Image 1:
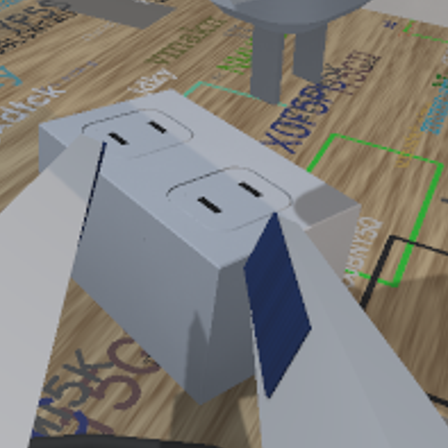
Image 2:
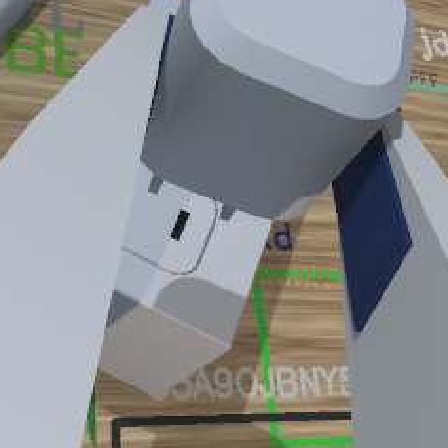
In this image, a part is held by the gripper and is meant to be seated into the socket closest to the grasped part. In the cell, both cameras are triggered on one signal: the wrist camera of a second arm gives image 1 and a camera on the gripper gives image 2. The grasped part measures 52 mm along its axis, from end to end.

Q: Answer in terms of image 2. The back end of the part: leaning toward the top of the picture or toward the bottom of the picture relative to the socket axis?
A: Up
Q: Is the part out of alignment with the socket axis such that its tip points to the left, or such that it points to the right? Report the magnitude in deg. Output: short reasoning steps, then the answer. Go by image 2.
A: Tip at (191, 191)
50 mm back along its center line: (310, 13)
If it were straight, that would be at (342, 38)
The difference has a component of 31.3 px to the left
At about 7.13 px/mm, that's 31.3 / 7.13 = 4.4 mm
Its back end leans asin(4.4 / 50) = 5° that way, so its tip points to the right
=> 5° right
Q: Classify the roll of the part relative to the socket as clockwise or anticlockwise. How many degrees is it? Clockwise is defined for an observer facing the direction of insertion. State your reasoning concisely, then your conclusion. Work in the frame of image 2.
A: Across its tip, its midline runs from (152, 176) to (231, 207)
Matched to the socket, that would run from (153, 173) to (230, 209)
So it's rolled about 5° anticlockwise
=> 5° anticlockwise
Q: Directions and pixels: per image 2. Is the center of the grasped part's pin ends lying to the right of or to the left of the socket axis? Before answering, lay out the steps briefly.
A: Tip at (191, 191), socket at (152, 210)
Gap along the axis ≈ 32.3 mm
Pushed straight in, it lands at (127, 257)
Its miss has a component of 22.0 px to the left
Scale that way ≈ 4.91 px/mm
Offset = 22.0 / 4.91 = 4.5 mm
=> Left
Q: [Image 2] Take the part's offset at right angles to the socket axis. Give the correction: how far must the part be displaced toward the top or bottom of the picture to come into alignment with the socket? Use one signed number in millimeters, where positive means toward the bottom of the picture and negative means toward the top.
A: -10.8 mm
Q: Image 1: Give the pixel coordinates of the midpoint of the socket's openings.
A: (230, 197)
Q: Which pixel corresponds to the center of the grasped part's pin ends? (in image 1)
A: (285, 89)
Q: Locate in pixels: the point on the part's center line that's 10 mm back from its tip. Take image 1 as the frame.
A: (289, 42)
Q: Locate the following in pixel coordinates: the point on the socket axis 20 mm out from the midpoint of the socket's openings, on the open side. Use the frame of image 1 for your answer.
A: (241, 120)
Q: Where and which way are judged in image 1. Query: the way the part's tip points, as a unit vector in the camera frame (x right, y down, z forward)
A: [0.01, 0.82, 0.58]
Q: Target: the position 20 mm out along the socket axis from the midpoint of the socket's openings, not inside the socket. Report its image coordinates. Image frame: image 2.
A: (190, 169)
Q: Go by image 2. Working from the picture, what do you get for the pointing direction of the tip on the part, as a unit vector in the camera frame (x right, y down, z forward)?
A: [-0.35, 0.55, 0.76]
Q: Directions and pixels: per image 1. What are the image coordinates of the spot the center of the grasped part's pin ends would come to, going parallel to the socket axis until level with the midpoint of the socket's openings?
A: (262, 222)
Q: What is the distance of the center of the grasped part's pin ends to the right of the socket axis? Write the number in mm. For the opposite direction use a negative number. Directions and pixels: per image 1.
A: 8.1
